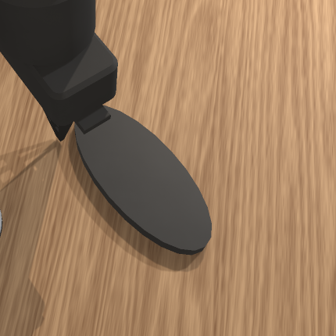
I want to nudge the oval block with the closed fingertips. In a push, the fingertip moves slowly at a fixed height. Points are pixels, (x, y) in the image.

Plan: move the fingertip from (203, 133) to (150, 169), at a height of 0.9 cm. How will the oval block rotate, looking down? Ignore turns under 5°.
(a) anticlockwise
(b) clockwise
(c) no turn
c
